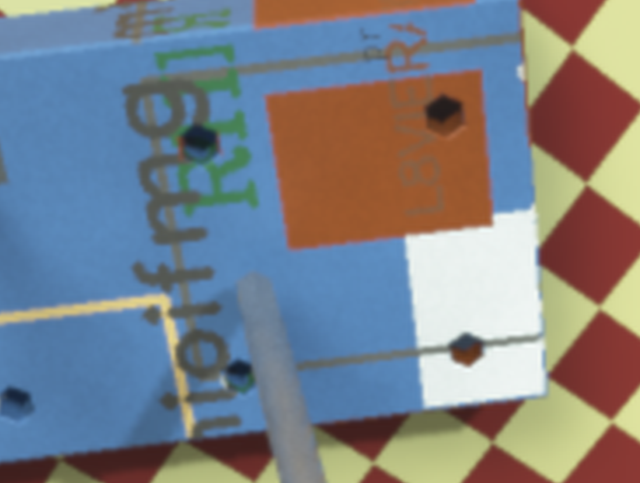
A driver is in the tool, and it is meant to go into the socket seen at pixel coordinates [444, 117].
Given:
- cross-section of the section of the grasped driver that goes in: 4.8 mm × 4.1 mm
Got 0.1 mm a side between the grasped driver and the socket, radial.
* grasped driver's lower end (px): (253, 287)
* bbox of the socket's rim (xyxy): [425, 96, 463, 137]
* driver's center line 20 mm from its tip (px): (274, 369)
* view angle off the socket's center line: 18.4°
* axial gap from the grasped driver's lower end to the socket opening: 5 mm
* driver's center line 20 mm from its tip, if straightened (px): (253, 359)
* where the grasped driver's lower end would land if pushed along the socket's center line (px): (254, 272)

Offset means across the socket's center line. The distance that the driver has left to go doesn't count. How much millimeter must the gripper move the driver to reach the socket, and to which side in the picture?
25 mm to the right

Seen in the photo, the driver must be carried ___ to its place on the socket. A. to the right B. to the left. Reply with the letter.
A

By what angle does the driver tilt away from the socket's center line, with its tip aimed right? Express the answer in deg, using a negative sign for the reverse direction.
-6.4

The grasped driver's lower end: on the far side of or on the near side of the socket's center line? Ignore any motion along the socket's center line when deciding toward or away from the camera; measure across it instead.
far side

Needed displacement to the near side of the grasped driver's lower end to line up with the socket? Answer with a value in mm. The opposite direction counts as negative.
+17

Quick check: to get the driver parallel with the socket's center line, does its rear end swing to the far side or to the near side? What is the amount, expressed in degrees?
4.4° to the near side
